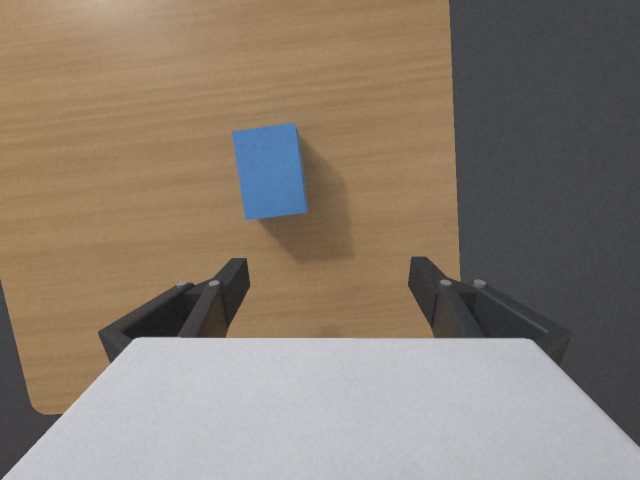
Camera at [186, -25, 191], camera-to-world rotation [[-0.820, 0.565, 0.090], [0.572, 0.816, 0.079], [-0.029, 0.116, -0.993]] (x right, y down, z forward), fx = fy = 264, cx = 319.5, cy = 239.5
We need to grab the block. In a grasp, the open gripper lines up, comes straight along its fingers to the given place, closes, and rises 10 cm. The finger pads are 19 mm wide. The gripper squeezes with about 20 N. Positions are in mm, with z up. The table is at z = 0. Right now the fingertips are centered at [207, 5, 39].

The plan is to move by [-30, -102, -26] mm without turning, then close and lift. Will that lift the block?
No

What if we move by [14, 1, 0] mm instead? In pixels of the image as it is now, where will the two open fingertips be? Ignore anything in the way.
[230, 286] and [389, 285]

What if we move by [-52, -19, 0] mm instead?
[302, 195] and [470, 193]

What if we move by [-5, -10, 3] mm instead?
[243, 255] and [408, 254]
